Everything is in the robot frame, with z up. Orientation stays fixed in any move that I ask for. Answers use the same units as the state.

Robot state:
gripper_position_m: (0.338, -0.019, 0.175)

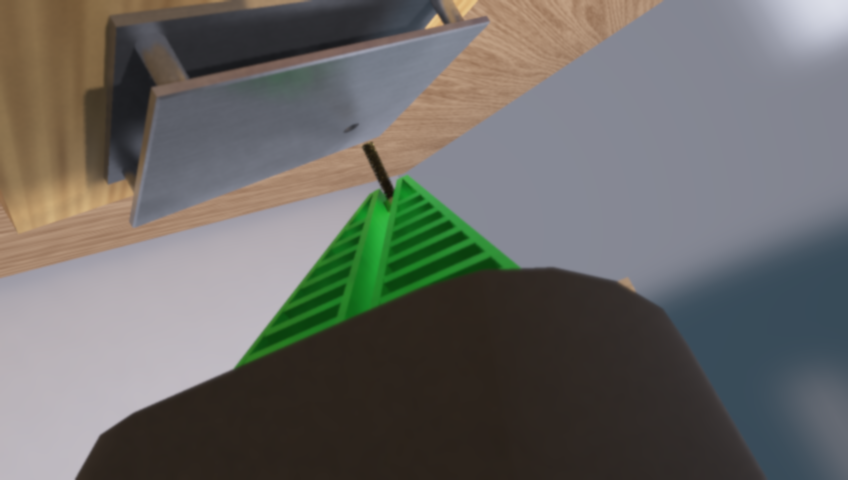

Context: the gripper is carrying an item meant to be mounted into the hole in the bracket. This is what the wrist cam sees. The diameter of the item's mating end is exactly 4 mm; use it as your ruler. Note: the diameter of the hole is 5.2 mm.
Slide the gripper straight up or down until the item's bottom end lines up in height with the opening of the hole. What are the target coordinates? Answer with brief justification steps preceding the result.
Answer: Now at (0.338, -0.019, 0.175)
Move by (0.000, 0.000, -0.005)
x: 0.338 + 0.000 = 0.338
y: -0.019 + 0.000 = -0.019
z: 0.175 - 0.005 = 0.170
So: (0.338, -0.019, 0.170)
